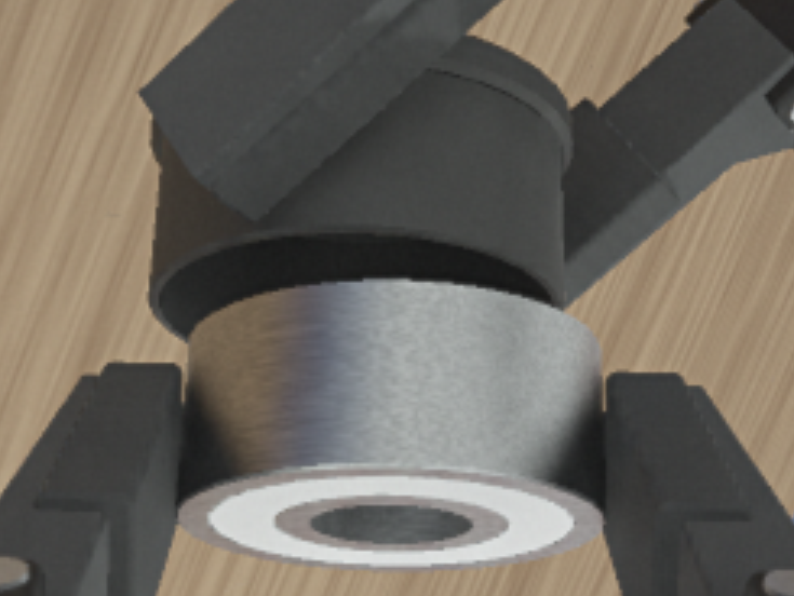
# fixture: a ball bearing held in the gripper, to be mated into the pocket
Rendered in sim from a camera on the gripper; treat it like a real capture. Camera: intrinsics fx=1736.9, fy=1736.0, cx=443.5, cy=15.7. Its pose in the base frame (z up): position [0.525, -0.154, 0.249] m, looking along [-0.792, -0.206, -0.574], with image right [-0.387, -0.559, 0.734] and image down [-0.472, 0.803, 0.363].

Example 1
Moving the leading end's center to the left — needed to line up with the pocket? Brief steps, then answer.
Leading end at x=395, y=355, pocket at x=356, y=312
Gap along the axis ≈ 7.2 mm
Pushed straight in, it lands at x=396, y=290
Its miss has a component of 38.8 px to the right
Scale that way ≈ 9.18 px/mm
Offset = 38.8 / 9.18 = 4.2 mm
Final answer: Yes
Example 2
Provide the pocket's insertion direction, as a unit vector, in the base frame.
[0.00, -0.80, -0.60]
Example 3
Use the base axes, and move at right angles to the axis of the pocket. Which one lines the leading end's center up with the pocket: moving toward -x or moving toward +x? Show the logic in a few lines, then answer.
Move to the right ≈ -4.2 mm, along [-0.43, -0.54, 0.72]
Move away from the viewer ≈ 6.6 mm, along [-0.90, 0.26, -0.34]
x: -4.2 × -0.43 + 6.6 × -0.9 = -4.1 mm
Final answer: -x
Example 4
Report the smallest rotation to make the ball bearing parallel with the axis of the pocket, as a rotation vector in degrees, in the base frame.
[0, 0, -1]
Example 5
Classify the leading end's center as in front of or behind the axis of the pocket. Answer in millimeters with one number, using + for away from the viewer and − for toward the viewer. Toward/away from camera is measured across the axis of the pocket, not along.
-6.6
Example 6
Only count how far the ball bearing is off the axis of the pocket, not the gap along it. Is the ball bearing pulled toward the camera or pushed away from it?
pulled
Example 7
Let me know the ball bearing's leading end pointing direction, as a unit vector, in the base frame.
[0.01, -0.80, -0.60]
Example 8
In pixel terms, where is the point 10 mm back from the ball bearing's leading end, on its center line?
x=392, y=449
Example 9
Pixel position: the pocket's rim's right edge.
x=552, y=316
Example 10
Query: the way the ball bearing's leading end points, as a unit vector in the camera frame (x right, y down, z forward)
[0.01, -0.87, 0.50]
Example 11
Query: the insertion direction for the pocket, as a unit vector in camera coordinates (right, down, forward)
[0.00, -0.86, 0.51]
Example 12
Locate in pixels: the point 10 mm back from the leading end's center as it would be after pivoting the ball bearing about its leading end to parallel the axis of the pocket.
x=393, y=448
